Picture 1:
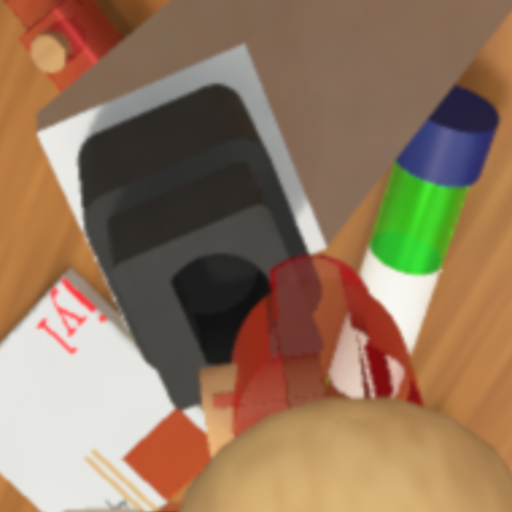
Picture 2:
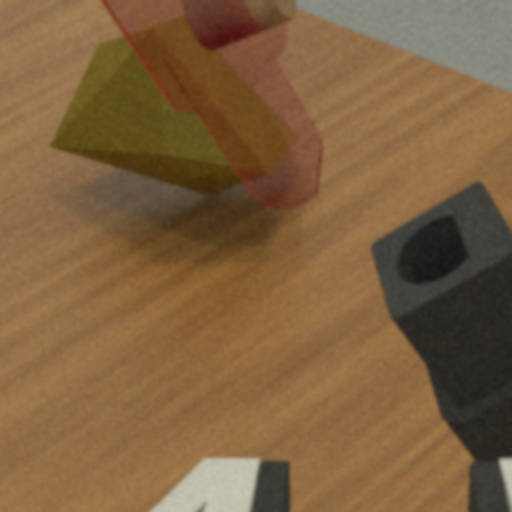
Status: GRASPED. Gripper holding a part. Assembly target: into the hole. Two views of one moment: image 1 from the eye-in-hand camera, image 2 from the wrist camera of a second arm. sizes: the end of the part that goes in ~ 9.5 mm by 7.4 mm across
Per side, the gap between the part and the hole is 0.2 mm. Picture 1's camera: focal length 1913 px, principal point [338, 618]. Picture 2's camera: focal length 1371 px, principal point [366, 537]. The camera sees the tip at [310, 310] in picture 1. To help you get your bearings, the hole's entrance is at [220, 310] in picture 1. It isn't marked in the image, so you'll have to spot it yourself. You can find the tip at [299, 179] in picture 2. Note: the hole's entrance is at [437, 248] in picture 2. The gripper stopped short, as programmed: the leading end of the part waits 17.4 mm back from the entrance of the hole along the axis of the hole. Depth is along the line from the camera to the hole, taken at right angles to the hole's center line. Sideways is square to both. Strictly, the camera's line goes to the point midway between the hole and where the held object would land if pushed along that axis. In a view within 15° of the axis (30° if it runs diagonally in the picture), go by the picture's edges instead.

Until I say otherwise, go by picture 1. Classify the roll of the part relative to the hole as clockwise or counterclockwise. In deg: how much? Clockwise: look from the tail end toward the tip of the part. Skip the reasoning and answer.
15° clockwise
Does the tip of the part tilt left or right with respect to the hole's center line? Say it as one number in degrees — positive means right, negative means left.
5
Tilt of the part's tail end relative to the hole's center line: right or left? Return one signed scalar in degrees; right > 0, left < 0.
-5
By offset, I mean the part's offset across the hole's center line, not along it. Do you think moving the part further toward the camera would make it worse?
Yes
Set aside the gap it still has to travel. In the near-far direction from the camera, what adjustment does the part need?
Move it farther from the camera.
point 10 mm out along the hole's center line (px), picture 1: [231, 347]
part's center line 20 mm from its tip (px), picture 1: [325, 402]
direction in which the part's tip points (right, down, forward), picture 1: [-0.06, -0.45, 0.89]
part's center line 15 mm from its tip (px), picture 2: [223, 55]
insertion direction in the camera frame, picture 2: [0.49, 0.54, 0.68]
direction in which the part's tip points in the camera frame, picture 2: [0.42, 0.55, 0.72]
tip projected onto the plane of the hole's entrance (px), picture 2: [385, 297]
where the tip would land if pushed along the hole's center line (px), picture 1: [283, 247]
